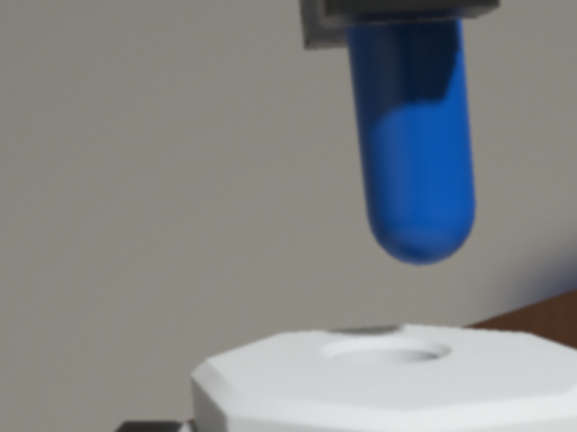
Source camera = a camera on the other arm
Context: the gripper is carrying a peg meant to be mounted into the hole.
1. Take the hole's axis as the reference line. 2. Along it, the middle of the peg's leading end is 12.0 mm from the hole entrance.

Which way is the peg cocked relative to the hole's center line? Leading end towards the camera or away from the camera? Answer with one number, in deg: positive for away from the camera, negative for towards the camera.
-1

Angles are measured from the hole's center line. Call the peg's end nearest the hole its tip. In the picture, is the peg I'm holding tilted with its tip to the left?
No

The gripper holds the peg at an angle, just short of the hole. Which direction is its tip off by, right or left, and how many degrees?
Right, 6 degrees

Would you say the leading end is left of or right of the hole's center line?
right

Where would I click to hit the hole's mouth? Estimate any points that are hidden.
(386, 350)

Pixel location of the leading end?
(426, 264)

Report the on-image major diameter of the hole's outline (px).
112 px

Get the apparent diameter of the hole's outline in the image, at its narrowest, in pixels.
23 px

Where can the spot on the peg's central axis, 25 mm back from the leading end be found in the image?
(407, 65)

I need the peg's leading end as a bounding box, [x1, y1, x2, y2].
[415, 262, 436, 265]

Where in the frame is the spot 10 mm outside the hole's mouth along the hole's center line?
(385, 278)

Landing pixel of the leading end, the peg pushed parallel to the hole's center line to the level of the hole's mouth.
(425, 350)

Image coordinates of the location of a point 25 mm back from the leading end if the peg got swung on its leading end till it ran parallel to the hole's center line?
(427, 64)
